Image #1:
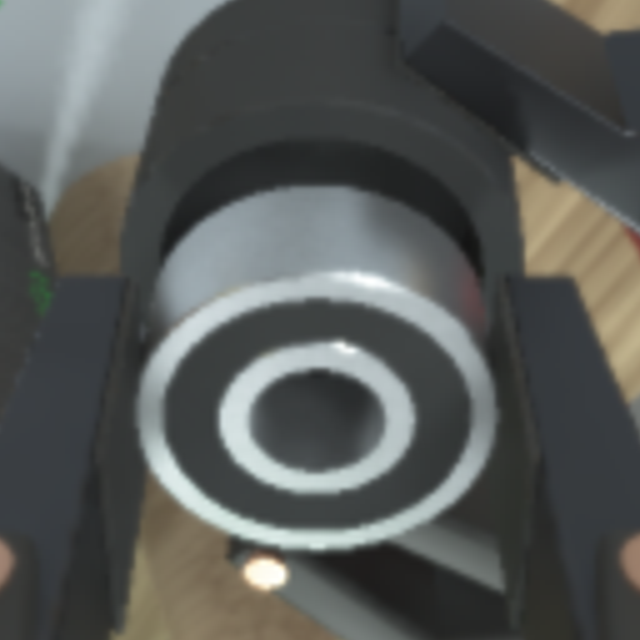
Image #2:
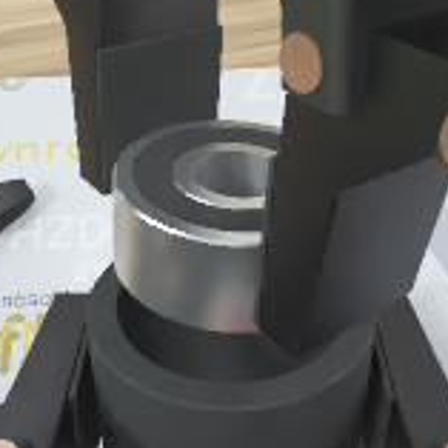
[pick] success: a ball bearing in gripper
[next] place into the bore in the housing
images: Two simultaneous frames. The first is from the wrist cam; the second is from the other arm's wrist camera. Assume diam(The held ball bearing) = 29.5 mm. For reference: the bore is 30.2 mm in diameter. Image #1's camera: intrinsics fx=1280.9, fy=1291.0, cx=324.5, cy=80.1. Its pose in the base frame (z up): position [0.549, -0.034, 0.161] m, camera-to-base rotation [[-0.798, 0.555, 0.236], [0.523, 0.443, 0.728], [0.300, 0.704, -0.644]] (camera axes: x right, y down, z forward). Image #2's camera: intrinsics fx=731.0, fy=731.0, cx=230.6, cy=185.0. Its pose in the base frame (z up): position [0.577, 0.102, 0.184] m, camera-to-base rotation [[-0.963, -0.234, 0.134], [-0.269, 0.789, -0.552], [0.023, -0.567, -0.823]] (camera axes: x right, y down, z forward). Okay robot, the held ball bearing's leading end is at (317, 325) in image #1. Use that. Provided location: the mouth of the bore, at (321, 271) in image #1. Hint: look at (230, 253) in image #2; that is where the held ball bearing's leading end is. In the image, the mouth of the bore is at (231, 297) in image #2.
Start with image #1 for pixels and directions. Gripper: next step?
Swing the ball bearing's back end 2° to the left and 4° further from the camera, pivoting on its leading end. Then guide it straight in.

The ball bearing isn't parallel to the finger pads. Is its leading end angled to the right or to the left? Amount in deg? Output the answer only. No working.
0°
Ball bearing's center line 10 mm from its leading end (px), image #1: (317, 406)
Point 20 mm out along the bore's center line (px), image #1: (310, 438)
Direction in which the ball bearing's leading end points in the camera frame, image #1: [-0.01, -0.49, 0.87]
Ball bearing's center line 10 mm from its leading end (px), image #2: (236, 186)
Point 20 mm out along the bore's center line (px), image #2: (231, 165)
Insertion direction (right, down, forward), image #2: [0.00, 0.86, 0.51]
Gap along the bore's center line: 7.2 mm
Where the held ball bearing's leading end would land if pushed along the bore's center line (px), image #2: (230, 297)
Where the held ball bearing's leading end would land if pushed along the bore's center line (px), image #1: (320, 271)

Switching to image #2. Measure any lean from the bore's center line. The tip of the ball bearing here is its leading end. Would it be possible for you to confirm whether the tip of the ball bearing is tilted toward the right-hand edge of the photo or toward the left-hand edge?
It is tilted toward the left-hand edge.

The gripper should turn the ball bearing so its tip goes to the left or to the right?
So the tip goes to the right.
